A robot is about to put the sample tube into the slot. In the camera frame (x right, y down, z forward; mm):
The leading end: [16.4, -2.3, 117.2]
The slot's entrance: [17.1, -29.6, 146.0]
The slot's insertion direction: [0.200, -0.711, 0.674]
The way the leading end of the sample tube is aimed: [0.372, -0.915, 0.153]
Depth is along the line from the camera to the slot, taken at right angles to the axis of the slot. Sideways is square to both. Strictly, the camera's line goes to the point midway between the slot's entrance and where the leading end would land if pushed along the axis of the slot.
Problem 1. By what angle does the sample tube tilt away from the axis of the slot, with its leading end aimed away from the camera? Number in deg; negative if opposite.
-33
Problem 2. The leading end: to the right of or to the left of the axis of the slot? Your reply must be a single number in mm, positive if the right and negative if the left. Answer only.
+7
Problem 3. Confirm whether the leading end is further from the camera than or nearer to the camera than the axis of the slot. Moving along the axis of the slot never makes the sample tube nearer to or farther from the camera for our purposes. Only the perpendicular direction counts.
nearer
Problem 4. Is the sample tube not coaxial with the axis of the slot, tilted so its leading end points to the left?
no
